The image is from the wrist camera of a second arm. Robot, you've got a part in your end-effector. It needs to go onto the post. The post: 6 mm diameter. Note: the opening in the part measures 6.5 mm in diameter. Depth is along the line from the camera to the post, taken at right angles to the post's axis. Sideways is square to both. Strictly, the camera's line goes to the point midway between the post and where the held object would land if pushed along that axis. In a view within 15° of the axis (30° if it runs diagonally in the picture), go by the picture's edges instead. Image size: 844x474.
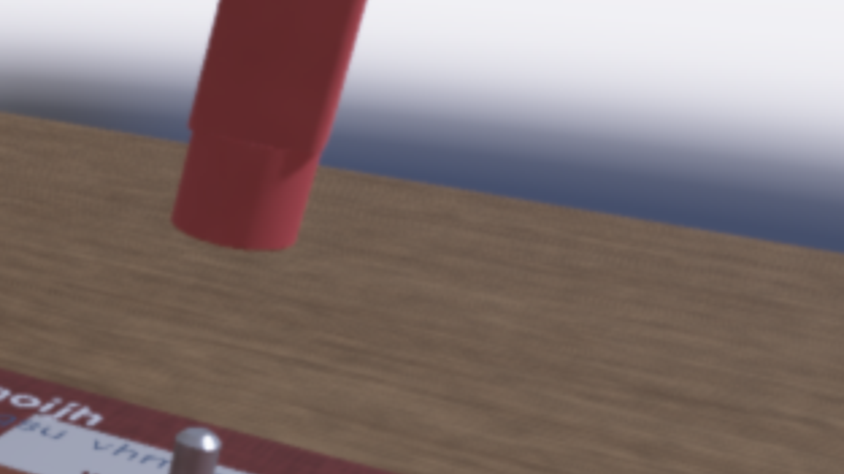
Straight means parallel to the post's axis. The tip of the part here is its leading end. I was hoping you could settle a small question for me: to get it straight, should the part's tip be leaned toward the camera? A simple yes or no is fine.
Yes

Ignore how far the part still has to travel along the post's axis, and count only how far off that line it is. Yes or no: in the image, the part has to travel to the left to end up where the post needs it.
No

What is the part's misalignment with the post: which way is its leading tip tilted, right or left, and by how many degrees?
Left, 3 degrees

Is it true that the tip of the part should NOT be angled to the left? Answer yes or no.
yes

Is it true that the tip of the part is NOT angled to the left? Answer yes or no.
no
